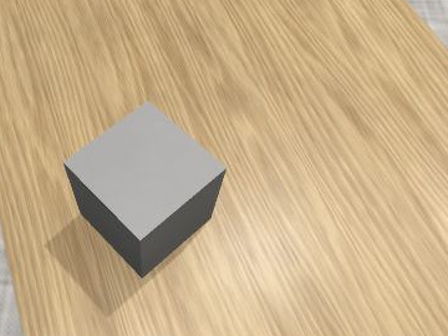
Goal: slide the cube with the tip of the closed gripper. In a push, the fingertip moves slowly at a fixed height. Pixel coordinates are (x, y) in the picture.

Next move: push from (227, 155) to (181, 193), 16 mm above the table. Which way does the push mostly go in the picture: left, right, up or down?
left

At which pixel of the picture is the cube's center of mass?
(144, 193)

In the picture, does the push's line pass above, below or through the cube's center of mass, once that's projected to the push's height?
Below it

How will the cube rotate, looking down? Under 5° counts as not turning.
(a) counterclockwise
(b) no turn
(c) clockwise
c
